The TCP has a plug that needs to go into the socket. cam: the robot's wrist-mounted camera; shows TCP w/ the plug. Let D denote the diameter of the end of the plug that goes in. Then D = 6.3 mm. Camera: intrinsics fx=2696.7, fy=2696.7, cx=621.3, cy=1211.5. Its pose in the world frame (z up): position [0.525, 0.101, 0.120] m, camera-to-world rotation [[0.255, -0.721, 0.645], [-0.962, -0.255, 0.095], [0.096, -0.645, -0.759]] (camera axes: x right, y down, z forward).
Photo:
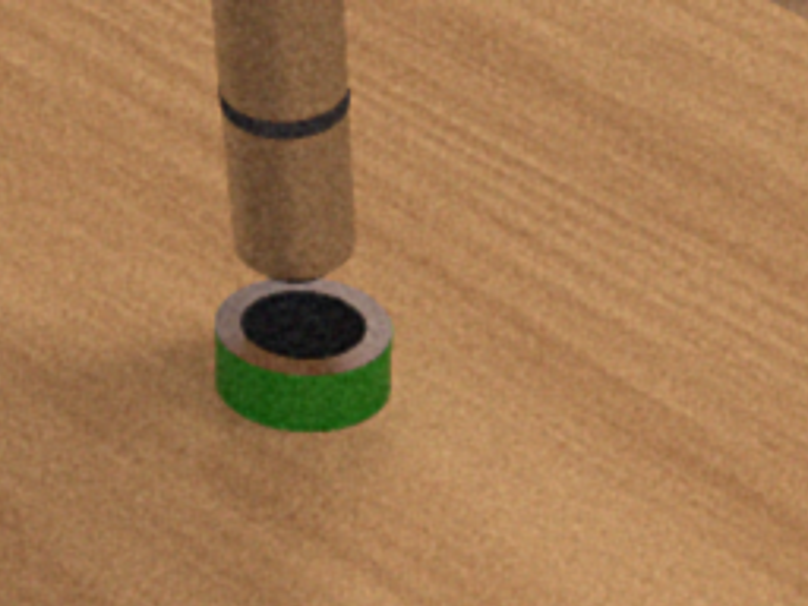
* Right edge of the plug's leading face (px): (338, 256)
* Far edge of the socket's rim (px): (303, 290)
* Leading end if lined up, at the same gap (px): (304, 282)
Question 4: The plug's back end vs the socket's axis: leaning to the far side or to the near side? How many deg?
Near side, 6°
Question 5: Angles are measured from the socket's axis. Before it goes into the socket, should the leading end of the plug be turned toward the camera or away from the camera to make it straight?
toward
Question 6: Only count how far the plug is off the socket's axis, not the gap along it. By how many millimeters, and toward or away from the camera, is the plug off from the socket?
2 mm away from the camera.
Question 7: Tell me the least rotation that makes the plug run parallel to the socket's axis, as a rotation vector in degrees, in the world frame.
[1, 7, 0]
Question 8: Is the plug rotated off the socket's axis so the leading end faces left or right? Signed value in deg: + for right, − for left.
4
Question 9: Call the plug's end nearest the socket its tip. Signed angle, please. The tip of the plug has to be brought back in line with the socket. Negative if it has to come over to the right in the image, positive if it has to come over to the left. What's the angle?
4°
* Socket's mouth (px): (303, 325)
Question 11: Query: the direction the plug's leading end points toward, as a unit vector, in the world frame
[0.12, -0.02, -0.99]
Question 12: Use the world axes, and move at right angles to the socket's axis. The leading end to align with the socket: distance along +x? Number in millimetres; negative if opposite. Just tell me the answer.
-2
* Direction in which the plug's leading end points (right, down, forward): [-0.04, 0.56, 0.83]
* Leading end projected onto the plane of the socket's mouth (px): (295, 299)
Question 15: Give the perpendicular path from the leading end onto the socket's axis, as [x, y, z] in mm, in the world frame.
[-2.1, -1.2, 0.0]
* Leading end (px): (295, 256)
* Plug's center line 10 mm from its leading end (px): (283, 82)
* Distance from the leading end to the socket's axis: 2 mm
